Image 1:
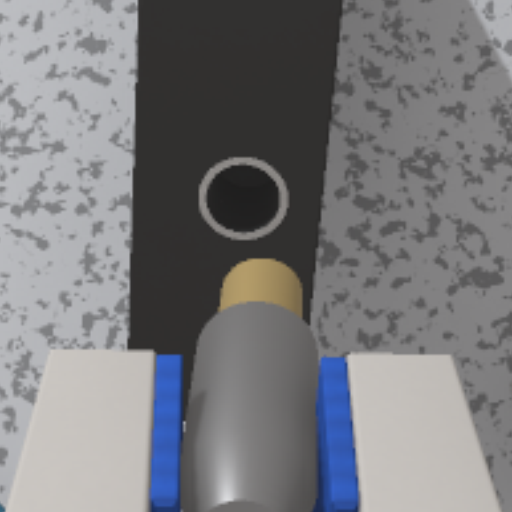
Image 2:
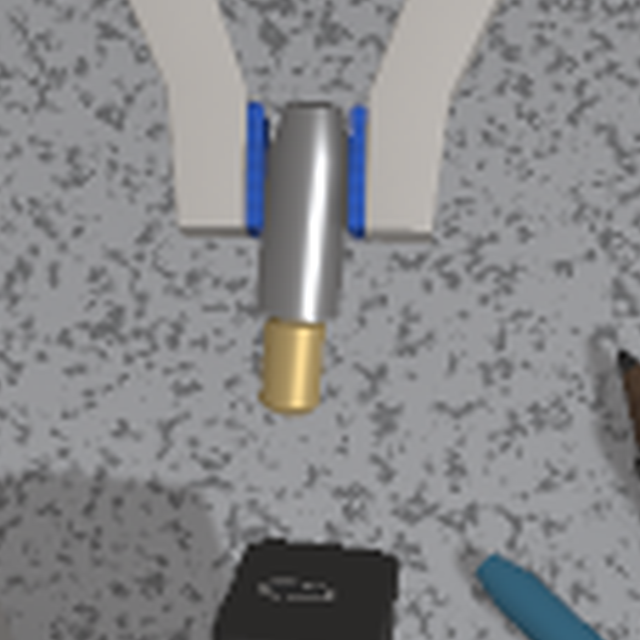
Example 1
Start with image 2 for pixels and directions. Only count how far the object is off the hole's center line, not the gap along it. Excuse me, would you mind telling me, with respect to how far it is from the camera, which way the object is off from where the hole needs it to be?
Too near the camera

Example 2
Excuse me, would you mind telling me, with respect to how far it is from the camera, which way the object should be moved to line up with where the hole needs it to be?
Farther from the camera

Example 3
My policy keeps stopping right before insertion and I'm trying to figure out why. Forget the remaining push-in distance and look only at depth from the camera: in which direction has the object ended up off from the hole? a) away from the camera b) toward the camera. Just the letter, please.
b

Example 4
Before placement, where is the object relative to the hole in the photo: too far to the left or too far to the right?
It's too far to the left.

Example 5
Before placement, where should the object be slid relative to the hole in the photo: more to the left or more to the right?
It should be slid more to the right.

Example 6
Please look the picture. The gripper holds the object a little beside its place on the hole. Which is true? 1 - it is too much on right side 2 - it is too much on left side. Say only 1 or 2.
2
